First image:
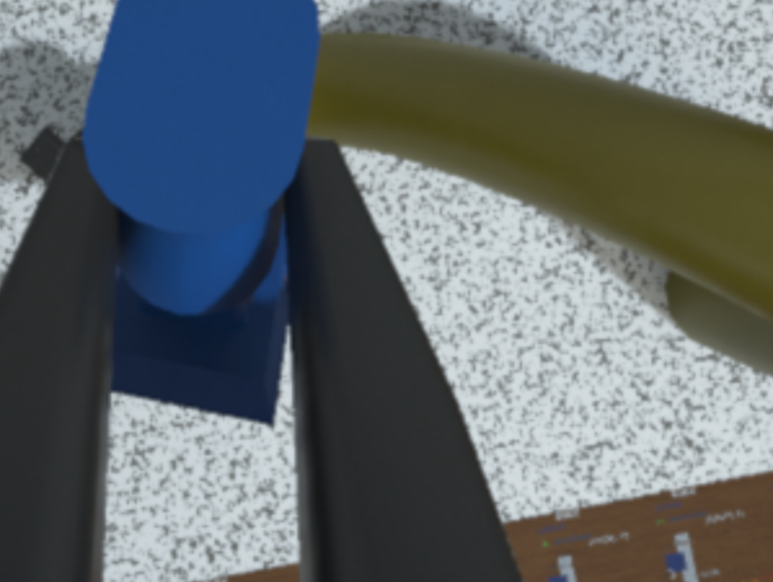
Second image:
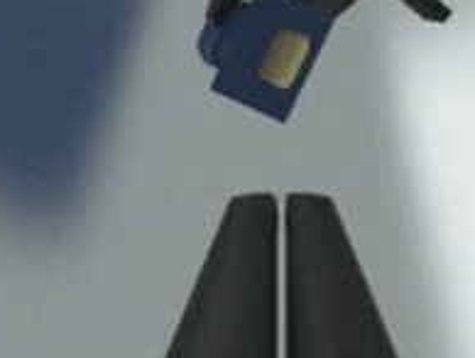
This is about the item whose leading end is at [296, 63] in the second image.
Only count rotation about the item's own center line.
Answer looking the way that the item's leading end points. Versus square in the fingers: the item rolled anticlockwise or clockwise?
Clockwise
